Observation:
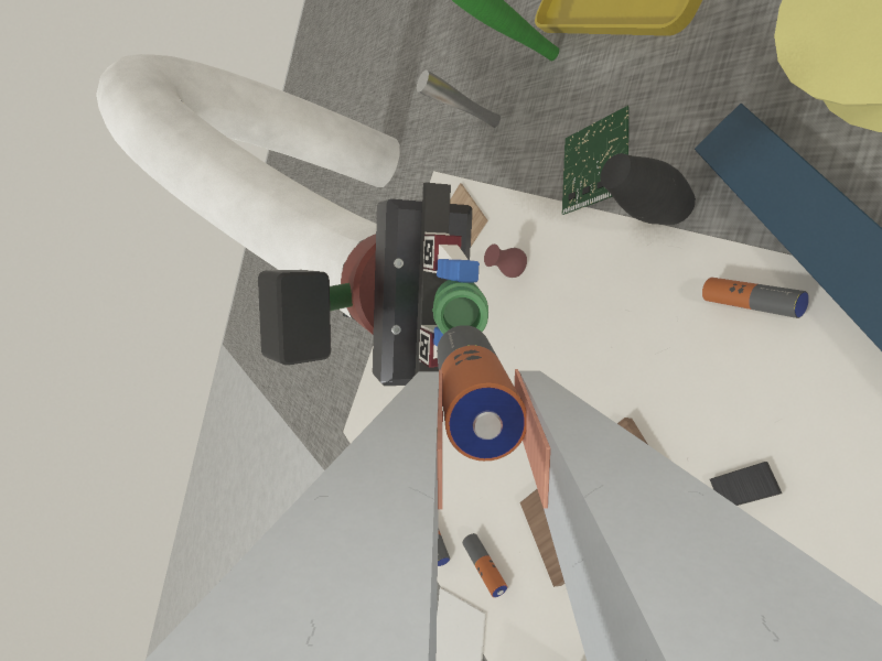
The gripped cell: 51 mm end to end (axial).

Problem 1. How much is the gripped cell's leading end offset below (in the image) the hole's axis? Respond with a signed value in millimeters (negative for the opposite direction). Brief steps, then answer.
Leading end at (463, 351), hole at (462, 316)
Gap along the axis ≈ 68.6 mm
Pushed straight in, it lands at (457, 315)
Its miss has a component of 0.8 px up in the image
Scale that way ≈ 2.49 px/mm
Offset = 0.8 / 2.49 = 0.3 mm
Answer: -0.3

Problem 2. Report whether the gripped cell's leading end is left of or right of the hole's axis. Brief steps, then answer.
Leading end at (463, 351), hole at (462, 316)
Gap along the axis ≈ 68.6 mm
Pushed straight in, it lands at (457, 315)
Its miss has a component of 4.7 px left
Scale that way ≈ 2.52 px/mm
Offset = 4.7 / 2.52 = 1.9 mm
Answer: left

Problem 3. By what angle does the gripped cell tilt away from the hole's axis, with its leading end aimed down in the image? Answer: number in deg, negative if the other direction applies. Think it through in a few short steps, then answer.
Leading end at (463, 351)
50 mm back along its center line: (487, 423)
If it were straight, that would be at (474, 412)
The difference has a component of 11.4 px down in the image
At about 5.62 px/mm, that's 11.4 / 5.62 = 2.0 mm
Its tail end leans asin(2.0 / 50) = 2° that way, so its leading end points up in the image
Answer: -2
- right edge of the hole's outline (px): (480, 316)
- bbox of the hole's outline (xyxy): [443, 297, 480, 334]
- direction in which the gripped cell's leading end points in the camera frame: [-0.04, -0.21, 0.98]
